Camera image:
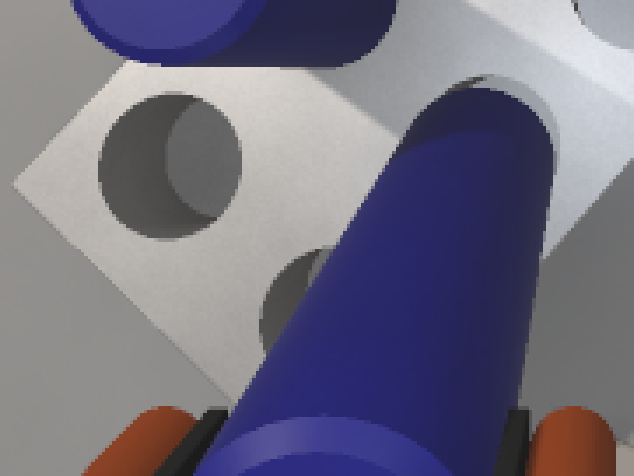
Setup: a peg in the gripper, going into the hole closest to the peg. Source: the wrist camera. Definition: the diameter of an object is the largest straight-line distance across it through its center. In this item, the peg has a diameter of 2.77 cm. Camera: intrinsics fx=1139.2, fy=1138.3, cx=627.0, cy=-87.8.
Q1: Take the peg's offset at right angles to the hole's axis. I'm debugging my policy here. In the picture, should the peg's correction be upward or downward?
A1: Upward

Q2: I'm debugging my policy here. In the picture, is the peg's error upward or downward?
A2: Downward

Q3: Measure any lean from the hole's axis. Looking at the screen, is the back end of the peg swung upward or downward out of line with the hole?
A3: downward

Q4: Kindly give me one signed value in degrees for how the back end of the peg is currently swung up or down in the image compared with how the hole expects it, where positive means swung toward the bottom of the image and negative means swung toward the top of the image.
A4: +13.6°
